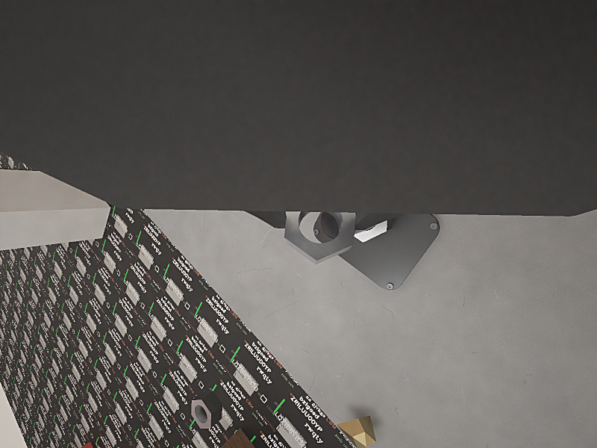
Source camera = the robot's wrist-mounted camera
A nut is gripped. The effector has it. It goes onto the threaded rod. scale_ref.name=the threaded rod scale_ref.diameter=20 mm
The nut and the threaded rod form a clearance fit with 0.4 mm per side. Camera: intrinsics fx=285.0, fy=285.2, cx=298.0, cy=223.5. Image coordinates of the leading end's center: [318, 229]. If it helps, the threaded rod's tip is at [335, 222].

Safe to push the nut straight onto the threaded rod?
Not yet. Tilt the nut's back end 12 deg toward the bottom of the picture and 33 deg to the far side, pivoting on its leading end. Move the nut 2 mm toward the top of the picture and 5 mm to the near side. Then slide it straight on.
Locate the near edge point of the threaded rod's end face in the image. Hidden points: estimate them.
[350, 218]
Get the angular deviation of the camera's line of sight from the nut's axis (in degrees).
13 deg
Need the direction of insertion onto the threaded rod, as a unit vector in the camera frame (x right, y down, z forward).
[0.51, -0.09, 0.85]
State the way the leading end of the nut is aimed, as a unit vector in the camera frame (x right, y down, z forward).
[0.03, 0.24, 0.97]
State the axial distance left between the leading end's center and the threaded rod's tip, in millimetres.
12 mm
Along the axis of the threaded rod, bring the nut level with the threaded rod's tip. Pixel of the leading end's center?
[328, 227]
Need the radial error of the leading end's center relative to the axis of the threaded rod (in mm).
5 mm
